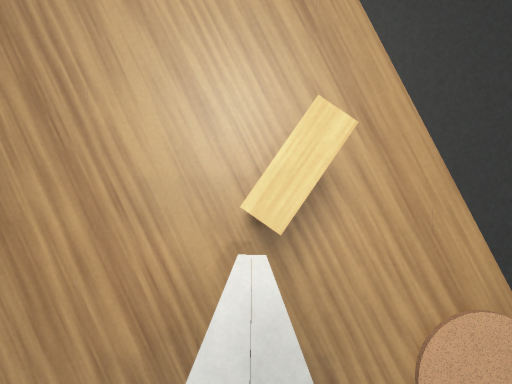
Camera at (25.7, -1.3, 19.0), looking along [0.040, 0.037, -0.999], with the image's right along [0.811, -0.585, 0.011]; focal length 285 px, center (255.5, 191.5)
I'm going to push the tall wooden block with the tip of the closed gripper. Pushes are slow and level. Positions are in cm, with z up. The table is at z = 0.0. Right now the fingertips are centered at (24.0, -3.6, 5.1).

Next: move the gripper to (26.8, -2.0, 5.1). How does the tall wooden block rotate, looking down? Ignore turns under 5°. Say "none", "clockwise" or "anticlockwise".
none

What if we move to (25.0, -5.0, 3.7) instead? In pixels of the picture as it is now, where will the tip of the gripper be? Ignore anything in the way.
(283, 271)
